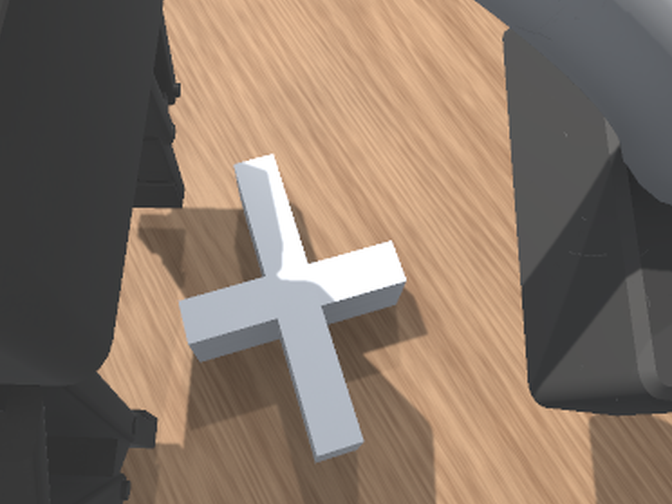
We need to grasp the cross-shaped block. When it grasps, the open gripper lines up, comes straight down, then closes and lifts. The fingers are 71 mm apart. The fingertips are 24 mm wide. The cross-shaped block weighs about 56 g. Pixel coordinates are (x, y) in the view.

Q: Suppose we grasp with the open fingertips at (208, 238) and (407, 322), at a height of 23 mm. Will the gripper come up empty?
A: No.
